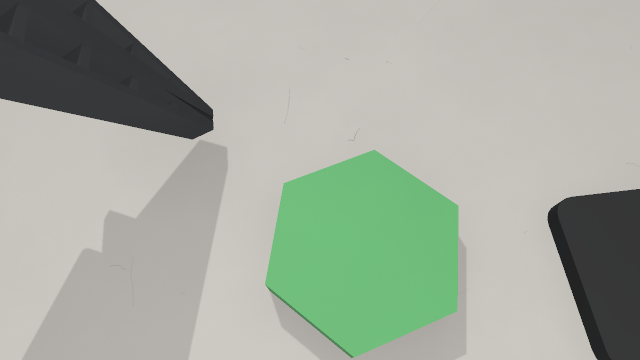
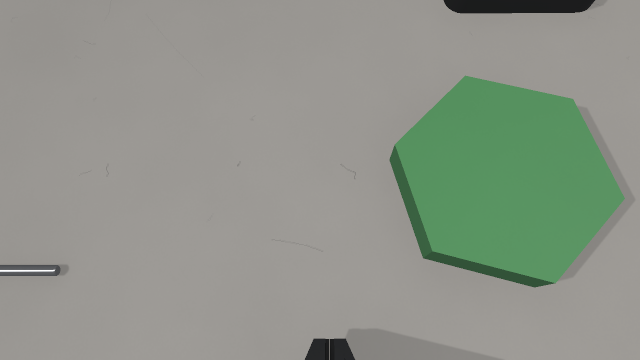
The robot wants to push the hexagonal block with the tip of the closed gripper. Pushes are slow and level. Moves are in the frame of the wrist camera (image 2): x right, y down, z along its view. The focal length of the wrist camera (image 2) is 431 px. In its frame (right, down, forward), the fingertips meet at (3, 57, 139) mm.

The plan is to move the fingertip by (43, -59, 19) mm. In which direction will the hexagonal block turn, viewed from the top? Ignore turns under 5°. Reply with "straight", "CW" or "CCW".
CW
